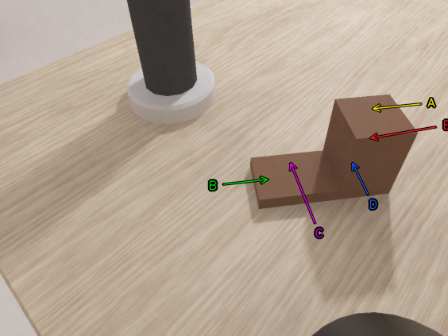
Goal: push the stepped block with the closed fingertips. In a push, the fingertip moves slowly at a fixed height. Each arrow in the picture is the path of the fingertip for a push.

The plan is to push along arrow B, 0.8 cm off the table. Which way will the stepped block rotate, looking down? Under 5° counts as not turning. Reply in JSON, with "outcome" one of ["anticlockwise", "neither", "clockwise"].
{"outcome": "neither"}
